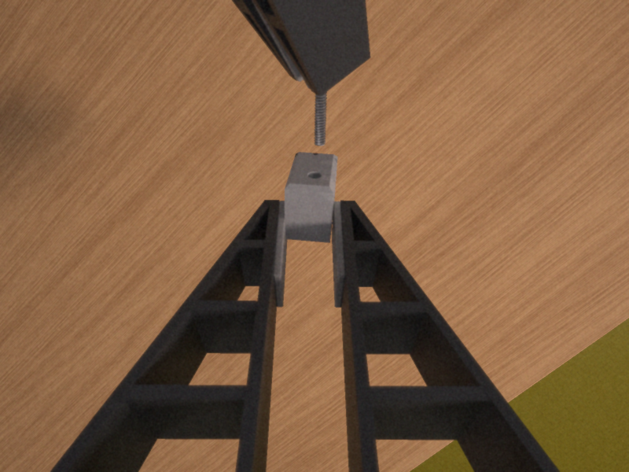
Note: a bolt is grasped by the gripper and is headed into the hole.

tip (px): (319, 143)
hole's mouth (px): (314, 175)
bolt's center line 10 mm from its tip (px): (320, 105)
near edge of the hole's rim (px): (314, 178)
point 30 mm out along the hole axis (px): (319, 57)
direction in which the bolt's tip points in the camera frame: [-0.01, 0.78, 0.62]
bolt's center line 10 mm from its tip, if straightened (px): (321, 105)
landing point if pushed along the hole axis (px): (318, 174)
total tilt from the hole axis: 2°
